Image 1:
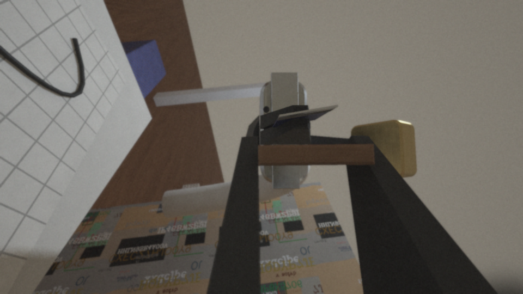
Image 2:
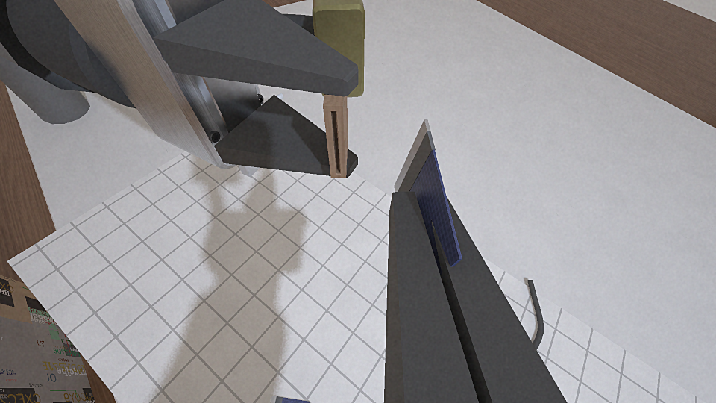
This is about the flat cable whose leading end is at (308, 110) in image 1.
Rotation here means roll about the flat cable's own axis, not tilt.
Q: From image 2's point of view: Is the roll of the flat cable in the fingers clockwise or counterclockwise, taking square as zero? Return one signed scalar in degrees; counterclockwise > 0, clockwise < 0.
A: -10
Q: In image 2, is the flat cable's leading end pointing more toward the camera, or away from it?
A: away
